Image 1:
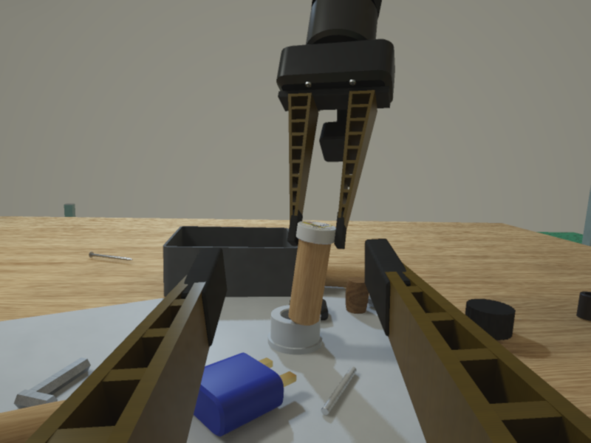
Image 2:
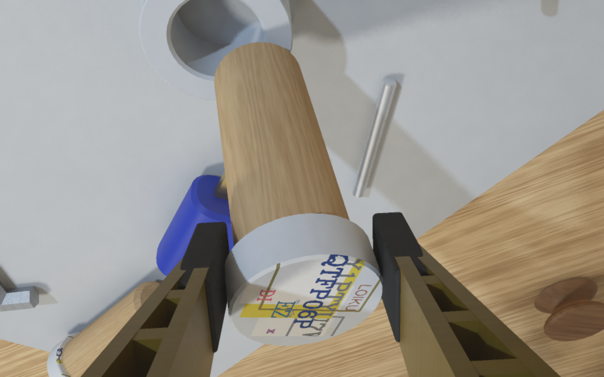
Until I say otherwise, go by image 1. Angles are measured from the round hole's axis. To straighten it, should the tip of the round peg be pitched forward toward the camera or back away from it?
The tip should be pitched forward toward the camera.

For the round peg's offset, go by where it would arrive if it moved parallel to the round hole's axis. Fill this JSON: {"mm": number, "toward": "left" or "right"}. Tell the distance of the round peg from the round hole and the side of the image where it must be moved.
{"mm": 5.8, "toward": "left"}

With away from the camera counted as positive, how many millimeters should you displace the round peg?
13.2 mm

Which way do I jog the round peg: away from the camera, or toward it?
away

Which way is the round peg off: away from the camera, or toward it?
toward

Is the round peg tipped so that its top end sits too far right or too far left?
right

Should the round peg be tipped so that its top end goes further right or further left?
left

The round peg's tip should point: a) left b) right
b
